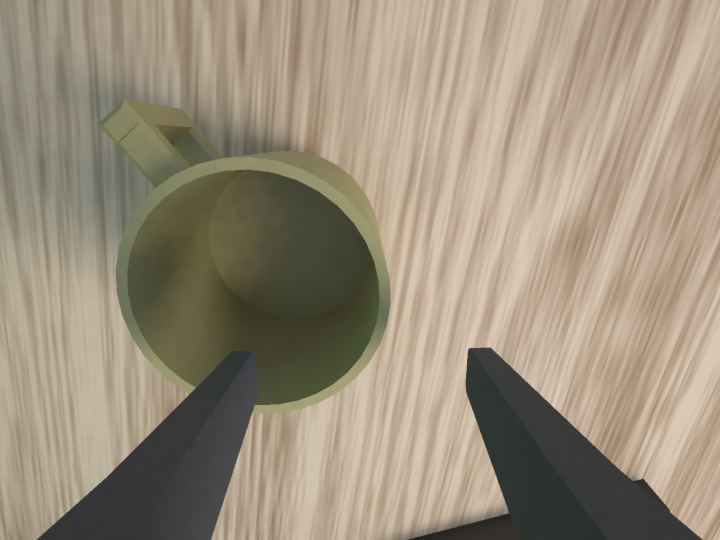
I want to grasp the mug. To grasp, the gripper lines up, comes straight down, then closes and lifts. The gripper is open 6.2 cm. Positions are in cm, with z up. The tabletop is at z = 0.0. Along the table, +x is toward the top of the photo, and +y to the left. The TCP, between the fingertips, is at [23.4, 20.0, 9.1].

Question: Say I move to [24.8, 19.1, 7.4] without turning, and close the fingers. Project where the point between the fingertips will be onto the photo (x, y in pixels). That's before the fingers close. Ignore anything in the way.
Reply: [387, 301]

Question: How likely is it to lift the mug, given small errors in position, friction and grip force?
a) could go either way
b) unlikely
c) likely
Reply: a

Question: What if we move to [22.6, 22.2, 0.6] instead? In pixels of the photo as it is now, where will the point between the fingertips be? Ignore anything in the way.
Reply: [315, 291]

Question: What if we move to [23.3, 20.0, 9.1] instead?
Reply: [361, 372]
